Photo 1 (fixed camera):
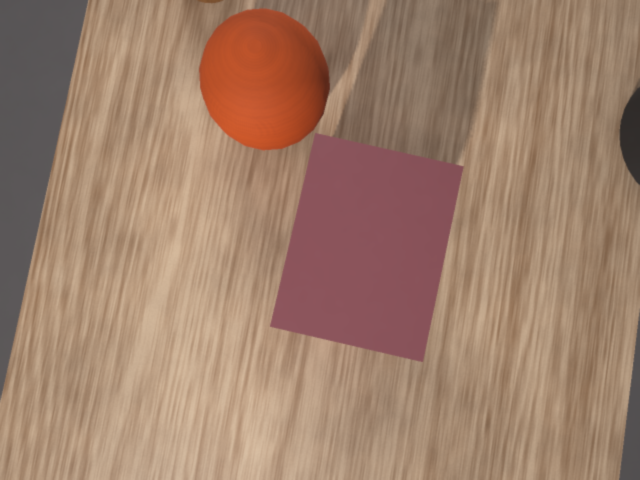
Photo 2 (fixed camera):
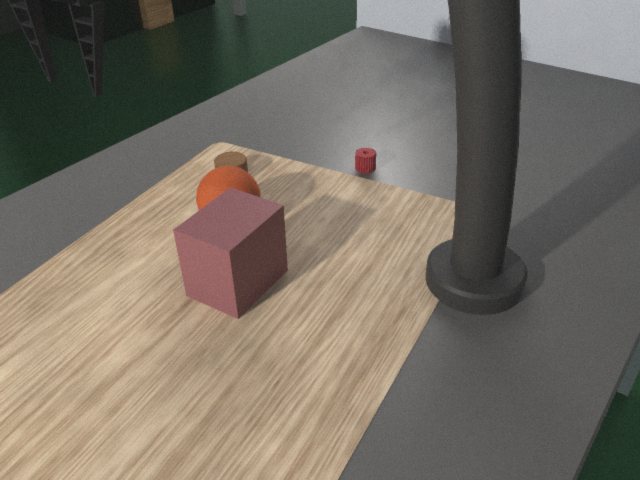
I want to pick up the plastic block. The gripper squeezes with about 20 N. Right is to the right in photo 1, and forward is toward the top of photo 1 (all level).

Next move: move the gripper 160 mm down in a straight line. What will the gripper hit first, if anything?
Nothing
